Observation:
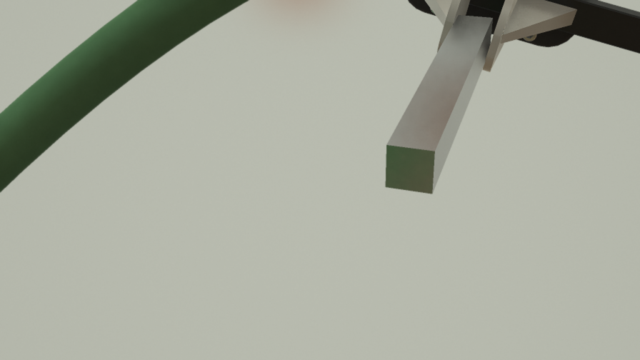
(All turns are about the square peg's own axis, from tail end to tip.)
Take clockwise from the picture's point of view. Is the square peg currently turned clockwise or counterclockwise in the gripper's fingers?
counterclockwise

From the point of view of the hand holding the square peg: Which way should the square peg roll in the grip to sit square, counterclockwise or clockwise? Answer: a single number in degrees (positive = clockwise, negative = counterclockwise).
-12

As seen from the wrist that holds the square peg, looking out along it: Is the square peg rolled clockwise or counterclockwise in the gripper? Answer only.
clockwise
